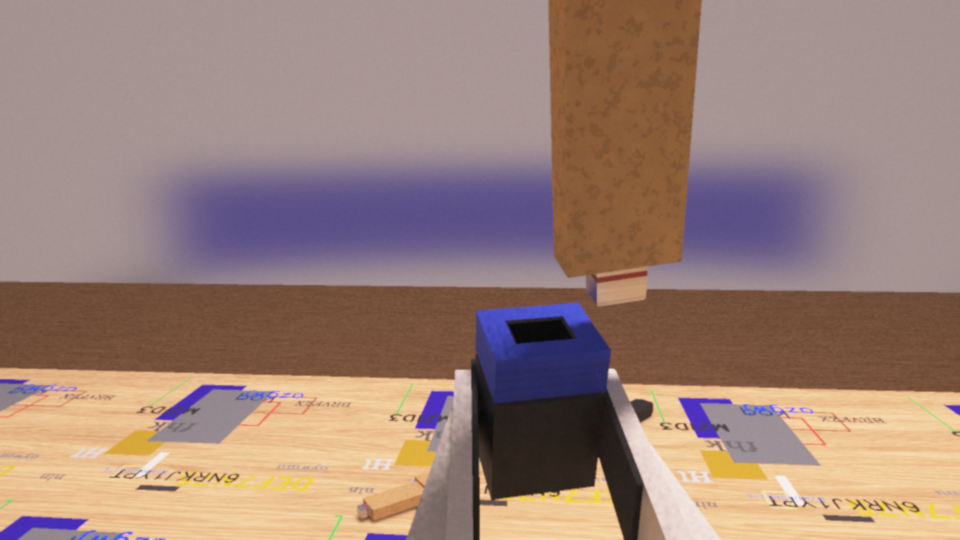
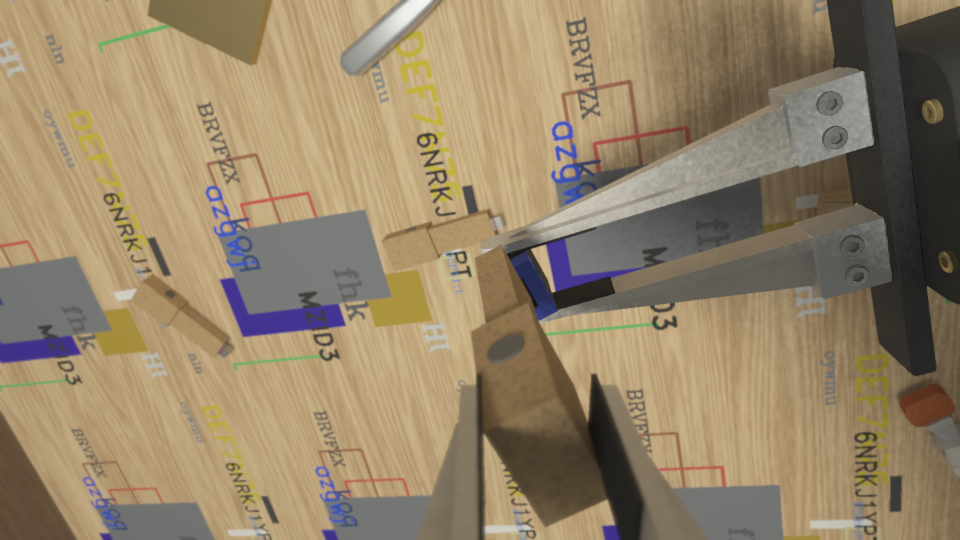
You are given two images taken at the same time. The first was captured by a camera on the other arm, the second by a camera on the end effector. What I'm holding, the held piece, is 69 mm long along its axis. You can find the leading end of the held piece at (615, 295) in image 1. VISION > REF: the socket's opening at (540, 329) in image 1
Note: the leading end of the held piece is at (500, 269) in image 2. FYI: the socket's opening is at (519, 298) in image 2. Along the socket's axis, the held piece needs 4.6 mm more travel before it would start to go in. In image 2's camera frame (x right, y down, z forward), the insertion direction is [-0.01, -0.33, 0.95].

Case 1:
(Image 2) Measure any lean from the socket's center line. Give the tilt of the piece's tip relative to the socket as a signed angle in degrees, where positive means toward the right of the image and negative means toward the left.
-3°

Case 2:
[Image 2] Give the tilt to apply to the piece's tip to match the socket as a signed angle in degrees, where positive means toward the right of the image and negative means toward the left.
+3°

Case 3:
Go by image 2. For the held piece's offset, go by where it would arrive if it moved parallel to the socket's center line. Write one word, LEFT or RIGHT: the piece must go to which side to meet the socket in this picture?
RIGHT

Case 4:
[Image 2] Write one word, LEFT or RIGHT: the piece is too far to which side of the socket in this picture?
LEFT

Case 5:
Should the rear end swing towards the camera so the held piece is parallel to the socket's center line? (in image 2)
yes

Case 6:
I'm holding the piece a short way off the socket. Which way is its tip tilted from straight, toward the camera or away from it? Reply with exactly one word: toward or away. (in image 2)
toward

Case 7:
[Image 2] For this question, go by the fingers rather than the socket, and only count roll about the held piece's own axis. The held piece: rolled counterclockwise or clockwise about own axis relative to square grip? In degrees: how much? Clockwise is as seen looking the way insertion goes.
28° counterclockwise

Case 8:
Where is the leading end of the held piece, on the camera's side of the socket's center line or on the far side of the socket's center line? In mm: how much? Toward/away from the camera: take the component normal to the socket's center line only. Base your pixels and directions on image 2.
9.8 mm to the camera's side
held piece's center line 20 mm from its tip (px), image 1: (619, 153)
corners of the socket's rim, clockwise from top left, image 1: (507, 321), (561, 317), (574, 337), (517, 342)
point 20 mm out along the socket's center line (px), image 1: (549, 190)
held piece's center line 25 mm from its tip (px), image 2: (513, 318)
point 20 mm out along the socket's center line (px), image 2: (525, 332)
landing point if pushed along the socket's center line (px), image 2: (500, 262)
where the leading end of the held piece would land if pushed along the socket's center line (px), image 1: (611, 324)

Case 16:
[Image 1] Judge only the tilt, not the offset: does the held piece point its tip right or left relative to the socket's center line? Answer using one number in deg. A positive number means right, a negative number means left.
5

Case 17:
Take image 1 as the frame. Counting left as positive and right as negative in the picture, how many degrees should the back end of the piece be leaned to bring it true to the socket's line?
-5°

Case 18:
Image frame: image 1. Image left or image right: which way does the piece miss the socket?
Image right

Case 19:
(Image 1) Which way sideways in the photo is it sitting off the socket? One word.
right
